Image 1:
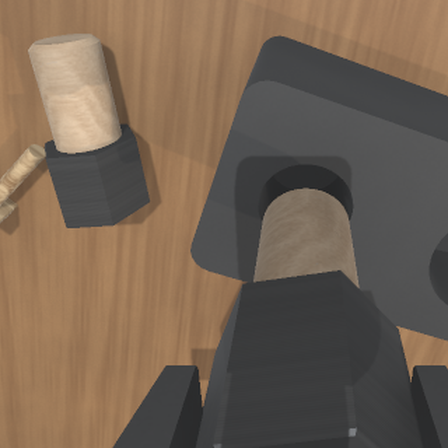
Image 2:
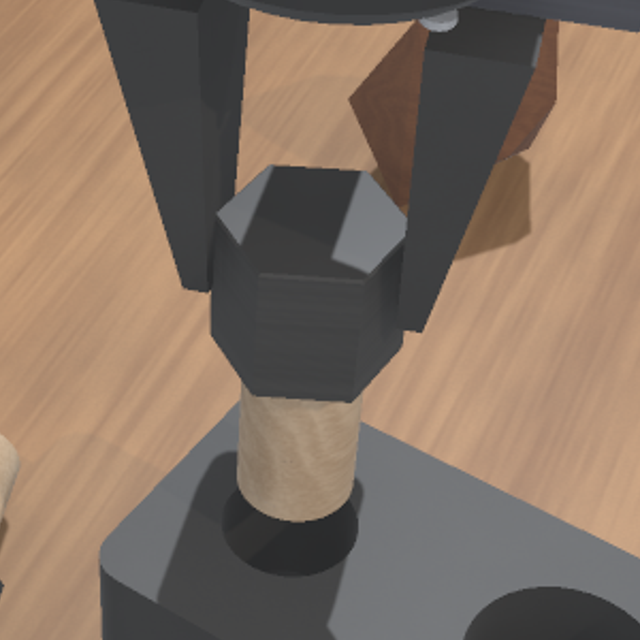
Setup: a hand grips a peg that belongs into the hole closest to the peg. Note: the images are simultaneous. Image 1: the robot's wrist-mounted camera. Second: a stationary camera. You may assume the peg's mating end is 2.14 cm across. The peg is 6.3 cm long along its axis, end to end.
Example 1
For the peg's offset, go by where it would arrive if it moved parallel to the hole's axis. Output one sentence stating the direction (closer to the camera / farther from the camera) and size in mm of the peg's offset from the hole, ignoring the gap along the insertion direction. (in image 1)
The peg is 2 mm closer to the camera.
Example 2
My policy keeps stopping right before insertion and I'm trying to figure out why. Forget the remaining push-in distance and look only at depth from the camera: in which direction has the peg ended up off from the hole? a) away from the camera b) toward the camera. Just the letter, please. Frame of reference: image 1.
b
